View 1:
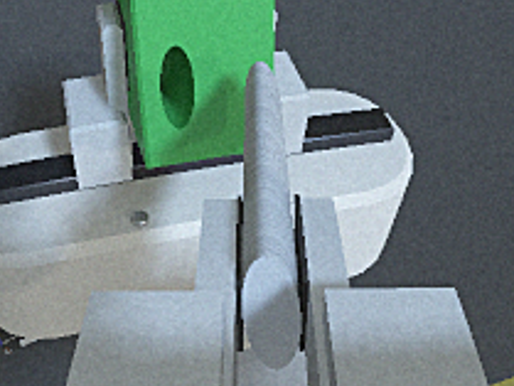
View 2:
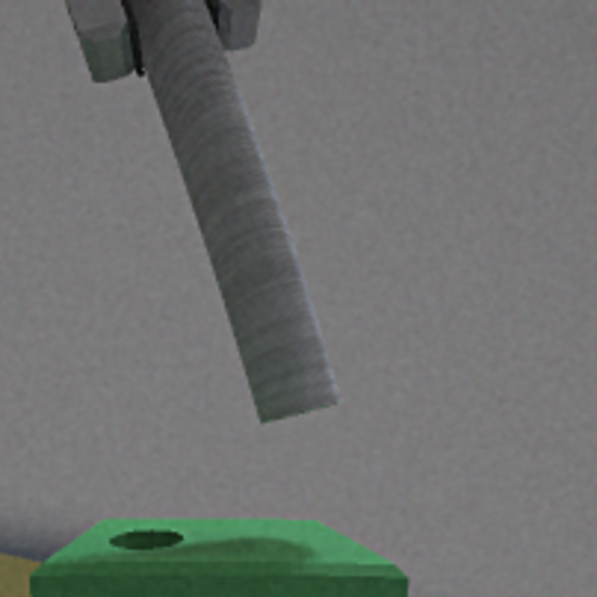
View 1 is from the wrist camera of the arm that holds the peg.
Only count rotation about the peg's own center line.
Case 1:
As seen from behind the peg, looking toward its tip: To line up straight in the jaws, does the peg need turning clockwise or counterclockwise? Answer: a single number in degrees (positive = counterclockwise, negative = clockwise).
-5

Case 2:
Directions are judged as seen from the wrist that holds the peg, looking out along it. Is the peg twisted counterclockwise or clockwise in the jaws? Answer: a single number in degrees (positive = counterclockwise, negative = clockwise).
5

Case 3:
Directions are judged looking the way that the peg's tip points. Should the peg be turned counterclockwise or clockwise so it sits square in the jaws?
Clockwise
